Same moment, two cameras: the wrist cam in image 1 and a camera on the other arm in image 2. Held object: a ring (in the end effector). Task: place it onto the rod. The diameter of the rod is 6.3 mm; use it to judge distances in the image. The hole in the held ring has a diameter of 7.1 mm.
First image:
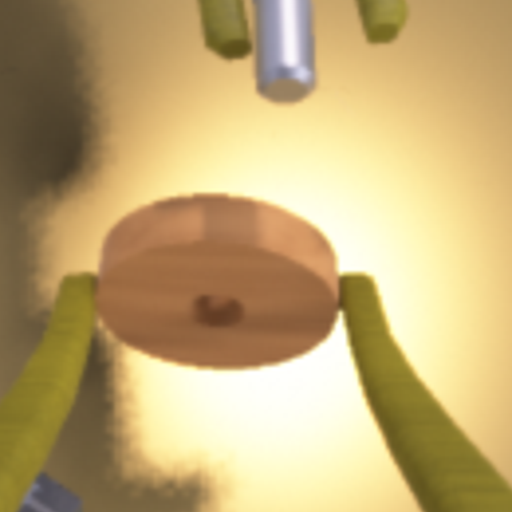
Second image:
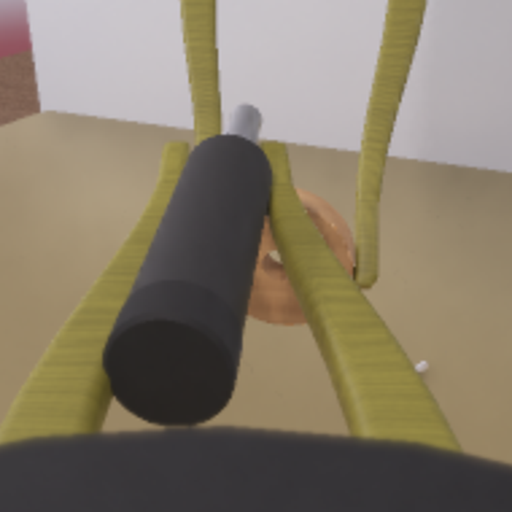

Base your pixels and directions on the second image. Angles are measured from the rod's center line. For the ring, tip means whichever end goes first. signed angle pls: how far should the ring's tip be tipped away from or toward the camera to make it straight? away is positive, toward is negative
-3°
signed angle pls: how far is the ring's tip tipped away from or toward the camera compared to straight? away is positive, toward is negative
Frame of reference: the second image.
+3°
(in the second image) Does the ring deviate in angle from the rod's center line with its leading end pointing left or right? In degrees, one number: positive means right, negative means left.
-3
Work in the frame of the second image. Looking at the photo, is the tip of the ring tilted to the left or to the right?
To the left.
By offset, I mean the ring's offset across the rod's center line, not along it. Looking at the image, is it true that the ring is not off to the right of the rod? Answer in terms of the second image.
No
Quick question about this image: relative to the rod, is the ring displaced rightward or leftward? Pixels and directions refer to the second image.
It's displaced rightward.
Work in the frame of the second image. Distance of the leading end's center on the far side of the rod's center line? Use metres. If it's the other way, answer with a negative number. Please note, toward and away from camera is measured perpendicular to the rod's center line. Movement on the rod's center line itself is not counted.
0.0299
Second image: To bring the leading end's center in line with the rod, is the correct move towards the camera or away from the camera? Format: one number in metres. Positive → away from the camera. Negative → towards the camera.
-0.0299
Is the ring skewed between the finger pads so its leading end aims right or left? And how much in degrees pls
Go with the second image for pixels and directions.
Can't tell exactly from this view: somewhere between 20 degrees left and 53 degrees right. A closer look or another angle would help.
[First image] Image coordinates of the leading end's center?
[219, 263]
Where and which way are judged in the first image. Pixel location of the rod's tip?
[286, 91]
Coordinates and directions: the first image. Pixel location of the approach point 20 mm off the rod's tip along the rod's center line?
[293, 259]
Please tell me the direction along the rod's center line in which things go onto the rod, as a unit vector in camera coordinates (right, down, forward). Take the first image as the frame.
[0.02, -0.83, 0.56]
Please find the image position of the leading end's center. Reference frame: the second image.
[279, 265]
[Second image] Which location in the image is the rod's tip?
[246, 118]
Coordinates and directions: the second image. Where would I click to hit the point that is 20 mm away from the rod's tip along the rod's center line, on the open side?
[256, 85]
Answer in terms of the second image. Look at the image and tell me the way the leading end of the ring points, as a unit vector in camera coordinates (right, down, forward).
[-0.22, 0.37, -0.90]
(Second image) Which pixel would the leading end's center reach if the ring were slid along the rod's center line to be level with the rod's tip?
[279, 268]
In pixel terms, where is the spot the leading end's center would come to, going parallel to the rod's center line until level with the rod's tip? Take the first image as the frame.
[219, 254]
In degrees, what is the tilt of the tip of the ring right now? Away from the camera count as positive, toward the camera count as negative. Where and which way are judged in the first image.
+3°
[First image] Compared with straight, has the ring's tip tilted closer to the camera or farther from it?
Farther from the camera.
